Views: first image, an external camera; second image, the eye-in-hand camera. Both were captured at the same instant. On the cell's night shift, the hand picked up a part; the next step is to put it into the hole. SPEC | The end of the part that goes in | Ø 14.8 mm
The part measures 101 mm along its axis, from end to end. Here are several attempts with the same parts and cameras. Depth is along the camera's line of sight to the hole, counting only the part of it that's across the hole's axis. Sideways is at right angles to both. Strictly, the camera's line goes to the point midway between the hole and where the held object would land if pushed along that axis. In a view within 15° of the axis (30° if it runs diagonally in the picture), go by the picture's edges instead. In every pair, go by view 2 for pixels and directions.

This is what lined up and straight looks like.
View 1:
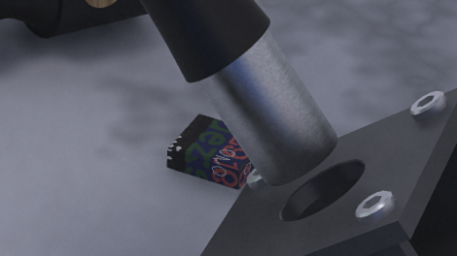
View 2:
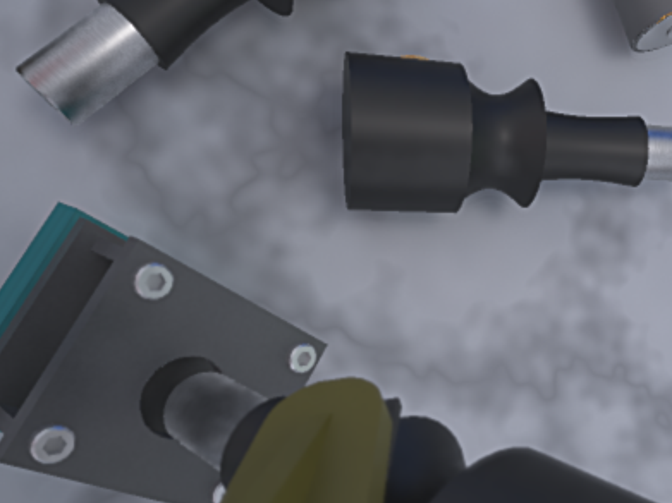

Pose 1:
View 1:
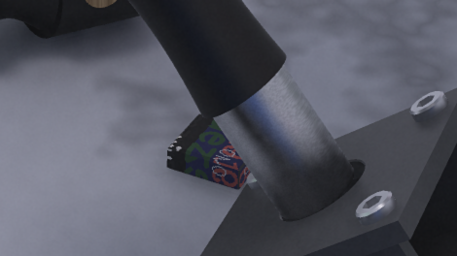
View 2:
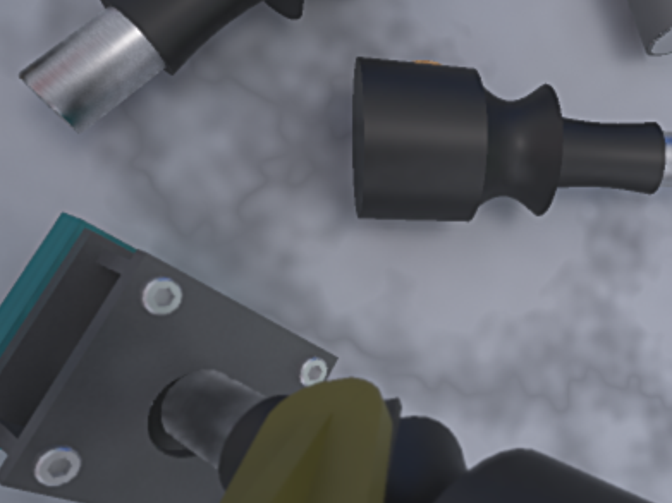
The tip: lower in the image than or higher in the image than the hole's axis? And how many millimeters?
higher, 2.0 mm
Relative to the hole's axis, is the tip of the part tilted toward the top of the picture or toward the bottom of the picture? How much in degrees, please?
up, 0.1 degrees
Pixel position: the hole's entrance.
[194, 415]
